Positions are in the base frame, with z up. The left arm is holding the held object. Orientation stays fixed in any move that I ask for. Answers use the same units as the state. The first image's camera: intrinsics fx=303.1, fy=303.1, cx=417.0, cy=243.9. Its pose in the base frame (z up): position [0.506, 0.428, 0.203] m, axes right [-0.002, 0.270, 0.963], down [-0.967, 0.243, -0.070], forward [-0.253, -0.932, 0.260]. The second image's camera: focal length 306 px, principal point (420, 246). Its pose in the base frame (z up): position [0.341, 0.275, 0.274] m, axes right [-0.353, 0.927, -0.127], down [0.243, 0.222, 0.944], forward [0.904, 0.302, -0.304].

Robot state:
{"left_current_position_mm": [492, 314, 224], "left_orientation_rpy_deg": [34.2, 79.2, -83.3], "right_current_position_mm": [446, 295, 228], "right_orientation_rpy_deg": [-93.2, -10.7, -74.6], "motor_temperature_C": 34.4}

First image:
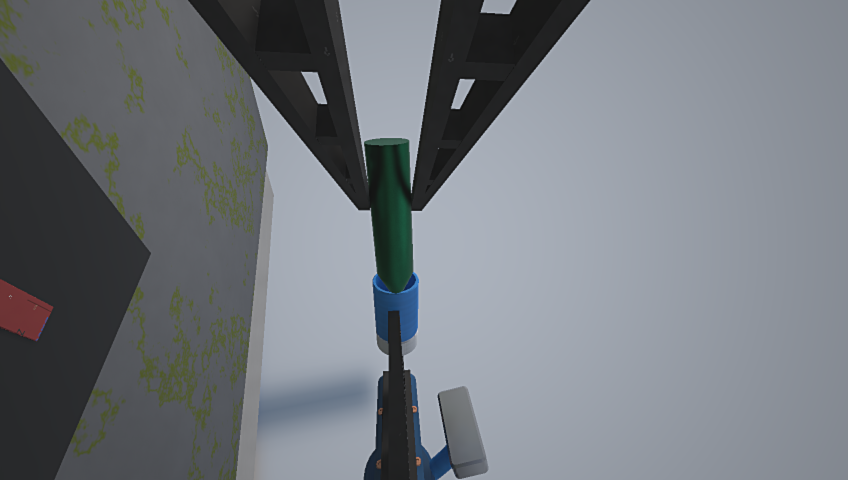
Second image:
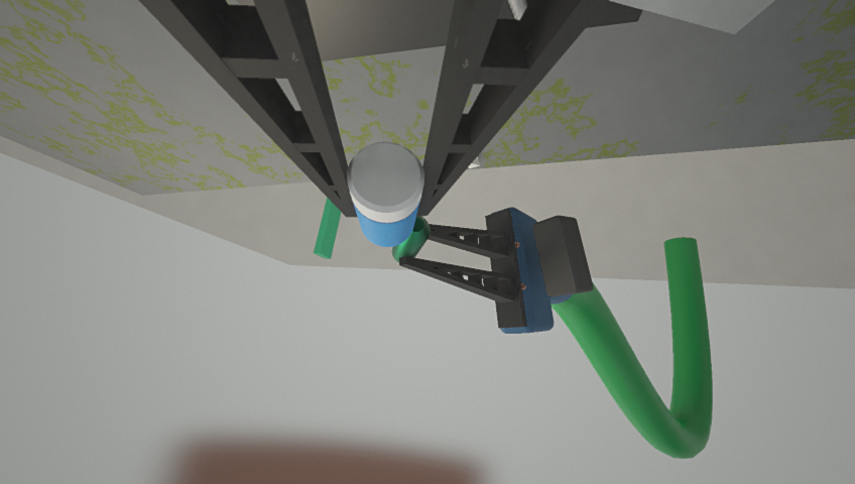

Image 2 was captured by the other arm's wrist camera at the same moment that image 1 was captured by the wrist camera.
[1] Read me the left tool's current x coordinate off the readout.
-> 492
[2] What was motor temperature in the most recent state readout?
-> 34.4 C
